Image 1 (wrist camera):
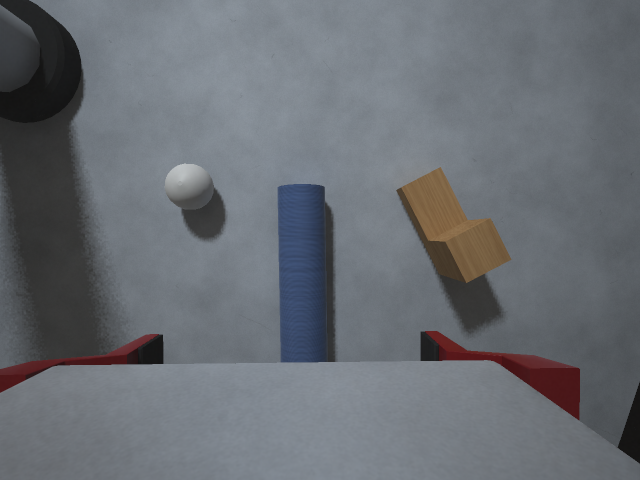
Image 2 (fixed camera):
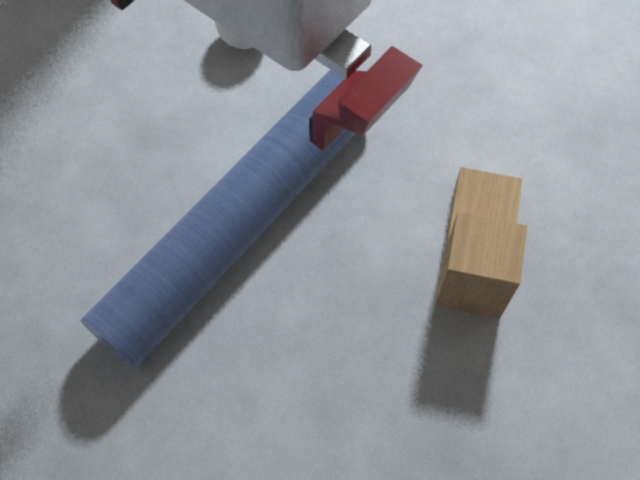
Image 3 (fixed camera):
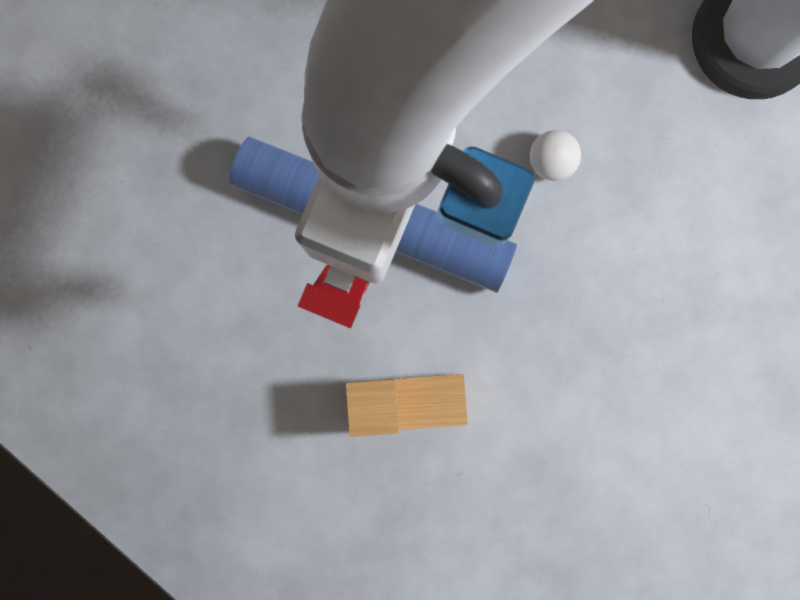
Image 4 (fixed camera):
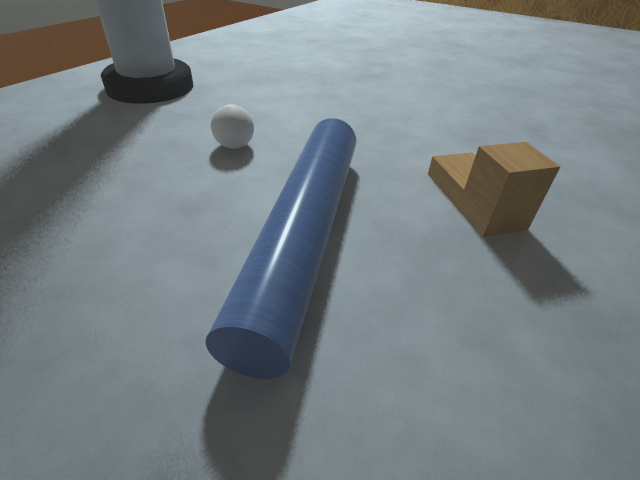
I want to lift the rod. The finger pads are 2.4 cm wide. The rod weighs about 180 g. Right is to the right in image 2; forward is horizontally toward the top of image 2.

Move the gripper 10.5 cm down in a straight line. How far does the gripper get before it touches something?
All the way
